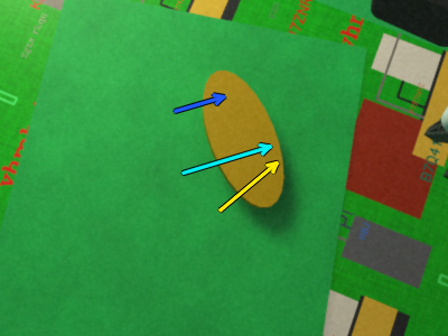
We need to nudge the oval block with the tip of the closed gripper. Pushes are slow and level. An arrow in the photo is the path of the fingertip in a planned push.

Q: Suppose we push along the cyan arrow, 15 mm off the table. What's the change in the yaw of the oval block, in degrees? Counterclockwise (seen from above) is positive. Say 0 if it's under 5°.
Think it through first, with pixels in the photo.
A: The push goes from (183, 173) to (269, 146).
In the photo, it goes mostly right.
The center of mass is at (241, 138).
The push's line passes below the center of mass.
Pushing right, below the center of mass, turns it counterclockwise.
Answer: 42
